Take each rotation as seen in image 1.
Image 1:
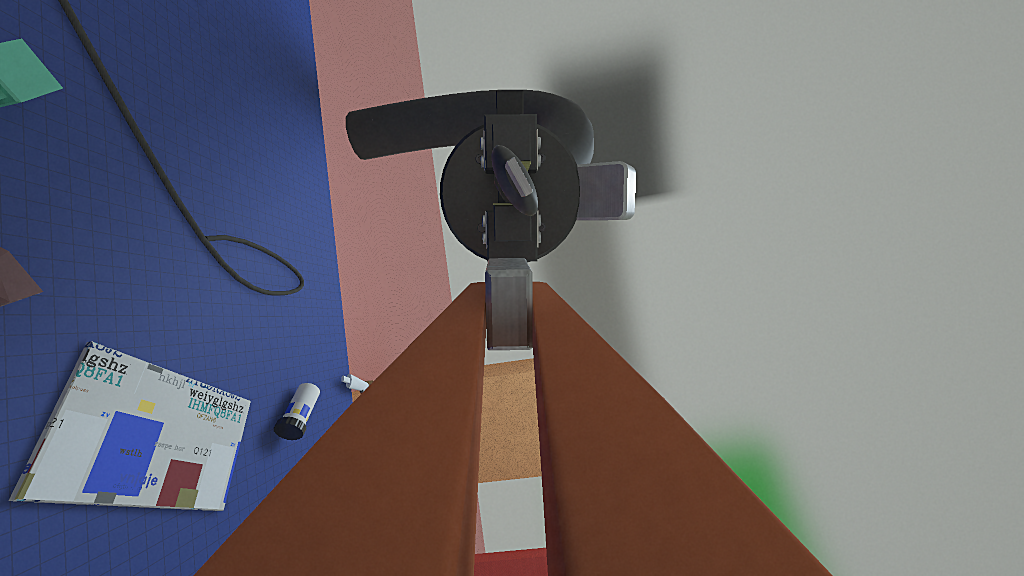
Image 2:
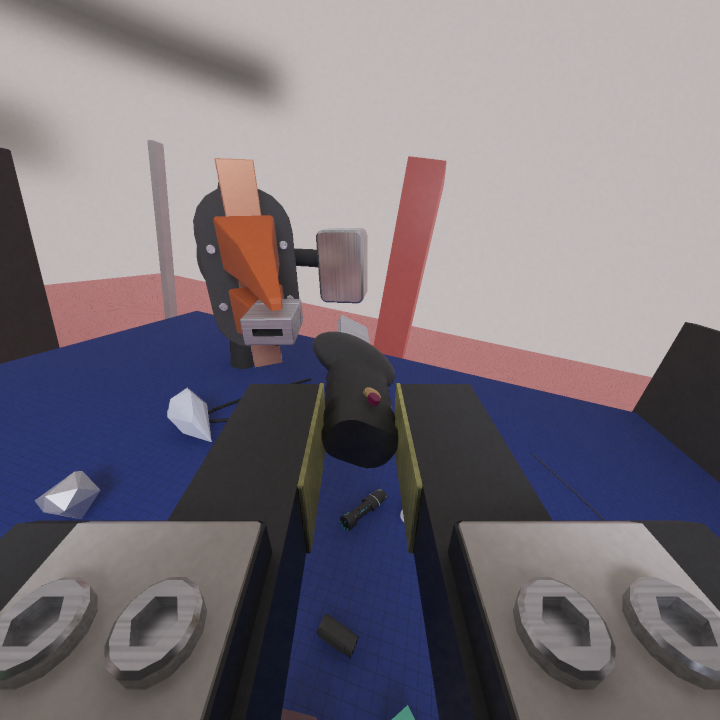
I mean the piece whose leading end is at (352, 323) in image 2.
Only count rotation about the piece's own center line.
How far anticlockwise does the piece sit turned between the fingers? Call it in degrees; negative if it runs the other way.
29.1
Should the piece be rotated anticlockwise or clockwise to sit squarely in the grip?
clockwise
